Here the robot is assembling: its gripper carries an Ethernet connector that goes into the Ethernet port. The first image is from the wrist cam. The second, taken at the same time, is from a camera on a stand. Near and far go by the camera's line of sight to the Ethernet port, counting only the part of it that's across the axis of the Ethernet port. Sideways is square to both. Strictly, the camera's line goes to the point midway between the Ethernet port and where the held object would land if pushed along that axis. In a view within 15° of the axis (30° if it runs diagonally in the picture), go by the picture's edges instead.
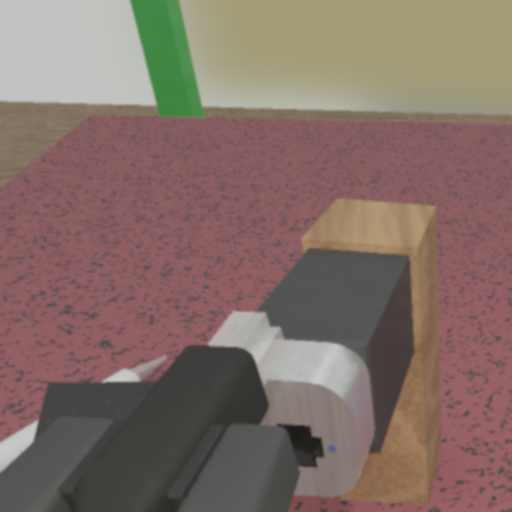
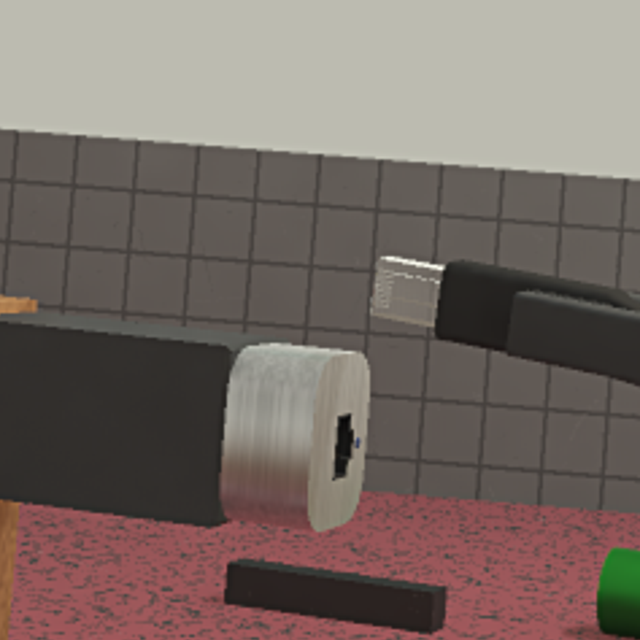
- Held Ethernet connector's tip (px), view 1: (257, 335)
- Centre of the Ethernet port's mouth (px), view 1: (297, 446)
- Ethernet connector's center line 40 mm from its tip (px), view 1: (166, 471)
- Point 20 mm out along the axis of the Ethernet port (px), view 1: (269, 501)
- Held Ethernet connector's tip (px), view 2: (379, 285)
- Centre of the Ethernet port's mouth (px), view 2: (342, 446)
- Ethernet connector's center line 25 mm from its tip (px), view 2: (495, 307)
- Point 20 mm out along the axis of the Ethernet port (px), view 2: (435, 457)
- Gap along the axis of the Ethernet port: 0.57 cm
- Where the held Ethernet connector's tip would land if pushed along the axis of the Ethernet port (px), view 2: (352, 282)
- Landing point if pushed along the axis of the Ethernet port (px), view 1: (267, 323)

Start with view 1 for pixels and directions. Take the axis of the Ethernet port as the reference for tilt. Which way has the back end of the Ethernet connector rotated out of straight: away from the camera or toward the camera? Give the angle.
Away from the camera, 5°

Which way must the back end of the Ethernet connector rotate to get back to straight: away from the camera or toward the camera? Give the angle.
Toward the camera, 5°

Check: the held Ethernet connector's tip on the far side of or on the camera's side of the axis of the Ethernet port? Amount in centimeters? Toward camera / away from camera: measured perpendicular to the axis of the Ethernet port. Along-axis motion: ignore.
Camera's side, 2.71 cm

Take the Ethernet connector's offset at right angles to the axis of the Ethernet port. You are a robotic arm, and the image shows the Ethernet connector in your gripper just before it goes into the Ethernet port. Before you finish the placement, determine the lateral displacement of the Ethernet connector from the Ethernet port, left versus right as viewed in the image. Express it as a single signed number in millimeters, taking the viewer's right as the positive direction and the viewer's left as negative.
-19.3 mm

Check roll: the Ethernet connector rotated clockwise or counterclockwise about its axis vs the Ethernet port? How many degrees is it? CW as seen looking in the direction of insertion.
Counterclockwise, 2°
